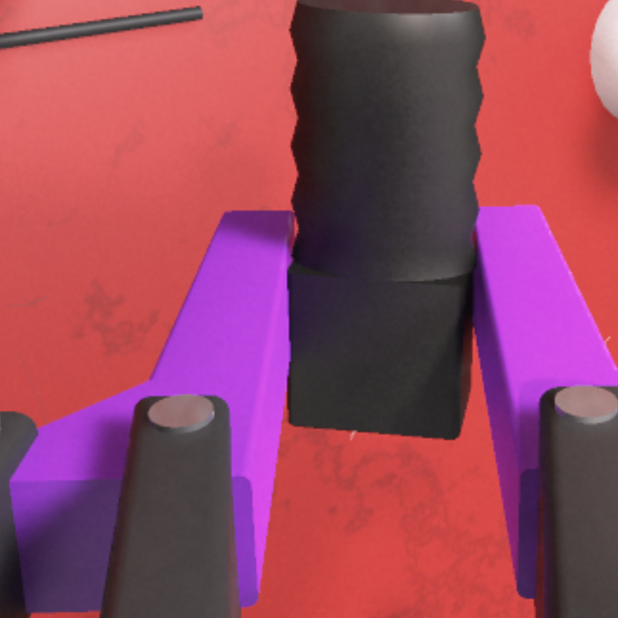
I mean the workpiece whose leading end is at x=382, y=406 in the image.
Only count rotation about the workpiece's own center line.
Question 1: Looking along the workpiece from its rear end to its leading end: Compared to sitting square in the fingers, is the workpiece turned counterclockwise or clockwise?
Clockwise
